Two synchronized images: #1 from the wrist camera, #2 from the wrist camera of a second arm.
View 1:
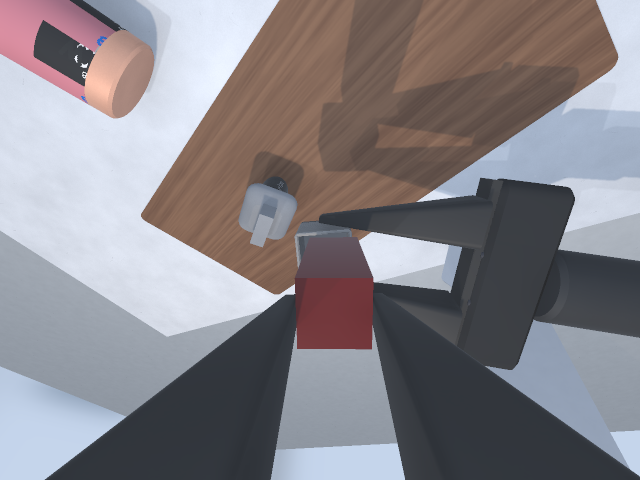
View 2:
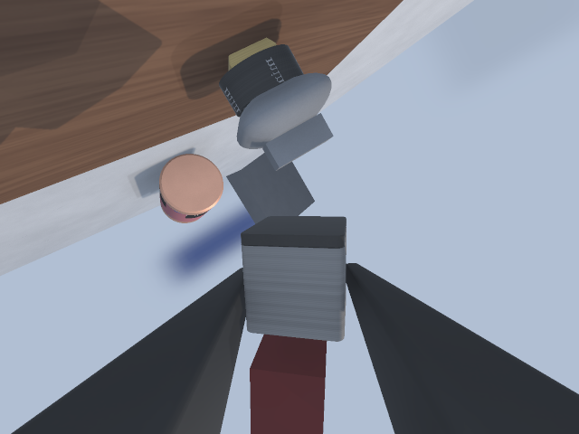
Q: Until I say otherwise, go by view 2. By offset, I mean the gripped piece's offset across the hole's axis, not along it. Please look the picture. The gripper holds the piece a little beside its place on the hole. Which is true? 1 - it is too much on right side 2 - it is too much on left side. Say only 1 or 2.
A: 2

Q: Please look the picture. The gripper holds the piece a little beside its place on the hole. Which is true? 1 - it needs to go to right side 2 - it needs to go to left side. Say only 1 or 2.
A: 1

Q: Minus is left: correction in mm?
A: 4.5 mm

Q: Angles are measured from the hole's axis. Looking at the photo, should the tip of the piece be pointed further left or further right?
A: It should be pointed further left.

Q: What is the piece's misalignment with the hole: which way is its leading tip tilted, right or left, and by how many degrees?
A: Right, 3 degrees

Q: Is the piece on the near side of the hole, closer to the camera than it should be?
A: Yes
